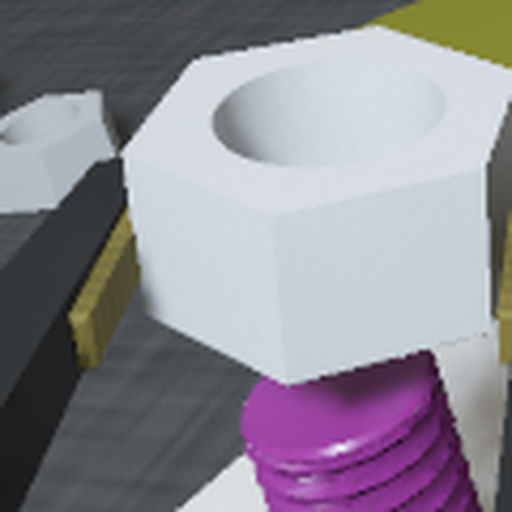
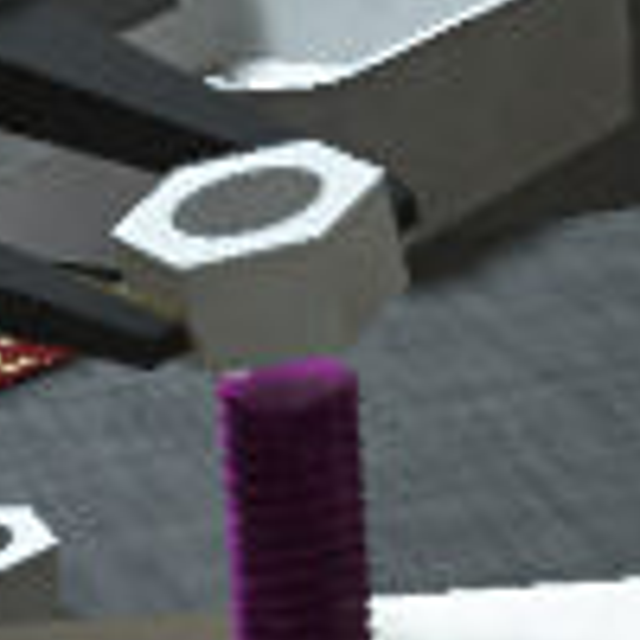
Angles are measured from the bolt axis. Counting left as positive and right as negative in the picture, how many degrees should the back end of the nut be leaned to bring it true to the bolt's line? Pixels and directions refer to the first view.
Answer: 11°
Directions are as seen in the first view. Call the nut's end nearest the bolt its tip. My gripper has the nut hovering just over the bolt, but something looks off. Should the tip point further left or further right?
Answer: Further right.
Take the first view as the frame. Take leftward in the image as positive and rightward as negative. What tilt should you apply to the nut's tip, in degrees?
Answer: -11°
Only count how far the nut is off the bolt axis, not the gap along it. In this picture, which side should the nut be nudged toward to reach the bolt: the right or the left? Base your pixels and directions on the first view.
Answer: It should be nudged toward the left.
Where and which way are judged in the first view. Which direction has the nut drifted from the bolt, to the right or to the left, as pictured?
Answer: It has drifted to the right.
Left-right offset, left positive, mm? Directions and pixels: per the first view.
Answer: -3.3 mm
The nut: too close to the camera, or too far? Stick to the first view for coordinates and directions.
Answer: Too far
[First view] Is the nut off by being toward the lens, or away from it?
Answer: Away from the lens, 1.4 mm.
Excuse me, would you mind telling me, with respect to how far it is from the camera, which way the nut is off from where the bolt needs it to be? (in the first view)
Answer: Too far from the camera
